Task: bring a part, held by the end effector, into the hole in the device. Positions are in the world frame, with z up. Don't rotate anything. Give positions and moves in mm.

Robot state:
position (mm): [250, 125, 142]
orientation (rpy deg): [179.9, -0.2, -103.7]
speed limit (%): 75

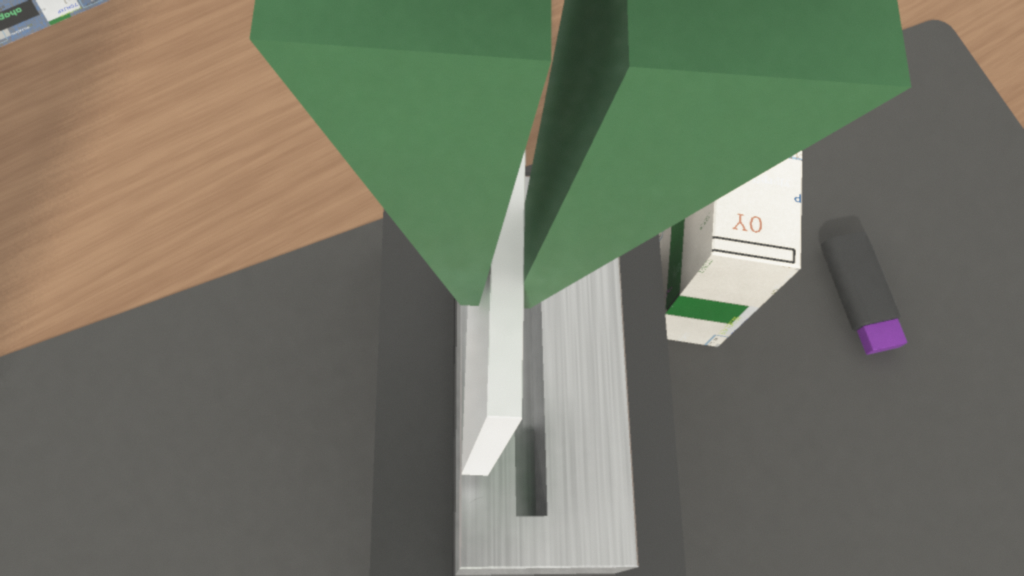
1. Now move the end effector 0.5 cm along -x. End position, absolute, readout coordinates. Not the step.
[245, 125, 142]
